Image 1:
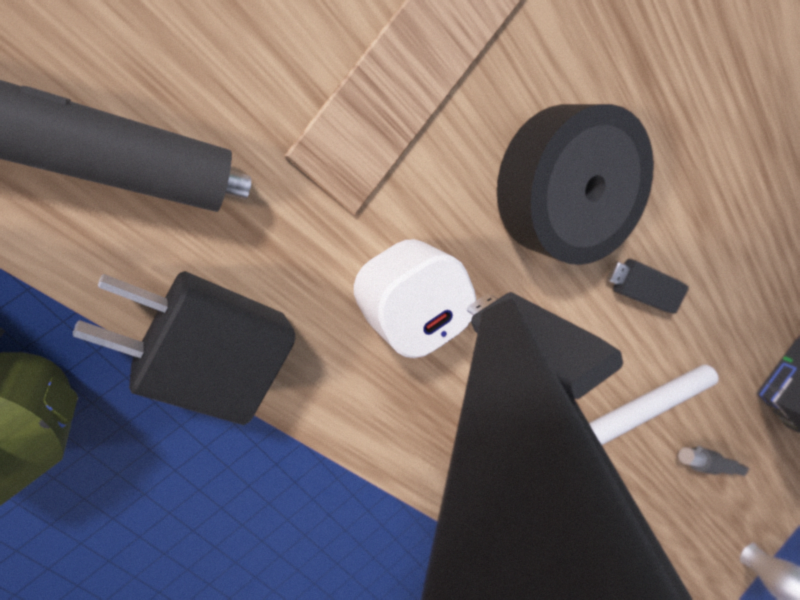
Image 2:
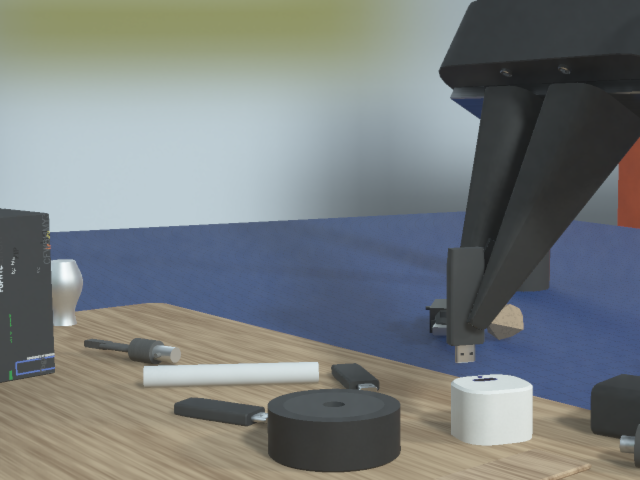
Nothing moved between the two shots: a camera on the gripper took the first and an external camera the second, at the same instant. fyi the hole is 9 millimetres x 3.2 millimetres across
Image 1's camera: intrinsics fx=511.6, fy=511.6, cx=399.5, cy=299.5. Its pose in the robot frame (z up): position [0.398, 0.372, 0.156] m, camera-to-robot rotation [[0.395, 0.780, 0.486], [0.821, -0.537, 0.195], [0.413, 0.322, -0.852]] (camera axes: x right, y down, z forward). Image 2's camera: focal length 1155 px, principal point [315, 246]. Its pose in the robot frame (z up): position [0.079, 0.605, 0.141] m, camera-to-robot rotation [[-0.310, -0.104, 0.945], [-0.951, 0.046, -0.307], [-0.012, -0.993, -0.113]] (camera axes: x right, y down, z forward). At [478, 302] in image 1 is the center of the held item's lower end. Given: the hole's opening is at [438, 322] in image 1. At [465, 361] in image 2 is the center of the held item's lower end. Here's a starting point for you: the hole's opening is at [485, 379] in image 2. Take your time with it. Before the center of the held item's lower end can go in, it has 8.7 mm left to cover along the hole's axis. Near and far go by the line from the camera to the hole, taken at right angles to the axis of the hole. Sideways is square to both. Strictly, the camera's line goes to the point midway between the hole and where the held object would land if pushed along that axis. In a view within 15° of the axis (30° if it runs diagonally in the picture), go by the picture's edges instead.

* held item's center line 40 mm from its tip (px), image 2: [465, 258]
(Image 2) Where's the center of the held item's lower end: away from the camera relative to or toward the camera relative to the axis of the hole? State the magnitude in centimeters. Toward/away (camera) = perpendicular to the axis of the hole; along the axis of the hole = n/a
toward, 0.8 cm
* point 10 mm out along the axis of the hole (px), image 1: [455, 335]
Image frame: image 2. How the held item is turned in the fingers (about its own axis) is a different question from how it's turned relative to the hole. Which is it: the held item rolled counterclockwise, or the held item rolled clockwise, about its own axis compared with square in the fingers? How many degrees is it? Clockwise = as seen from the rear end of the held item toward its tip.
clockwise, 13 deg
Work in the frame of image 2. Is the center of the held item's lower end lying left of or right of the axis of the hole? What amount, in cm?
left, 0.8 cm
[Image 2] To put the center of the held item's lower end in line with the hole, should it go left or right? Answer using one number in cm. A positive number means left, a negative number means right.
-0.8
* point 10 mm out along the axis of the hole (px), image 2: [485, 354]
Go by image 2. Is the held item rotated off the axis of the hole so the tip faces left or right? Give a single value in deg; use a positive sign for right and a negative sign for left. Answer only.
0
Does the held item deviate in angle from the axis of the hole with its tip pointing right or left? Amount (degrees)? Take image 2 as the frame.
0 deg
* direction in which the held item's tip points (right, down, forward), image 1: [-0.41, -0.32, 0.85]
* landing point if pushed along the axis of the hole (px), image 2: [465, 383]
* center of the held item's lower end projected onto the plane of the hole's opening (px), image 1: [462, 292]
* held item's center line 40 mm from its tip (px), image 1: [583, 366]
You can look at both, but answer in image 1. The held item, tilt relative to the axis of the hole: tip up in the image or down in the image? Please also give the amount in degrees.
0 deg
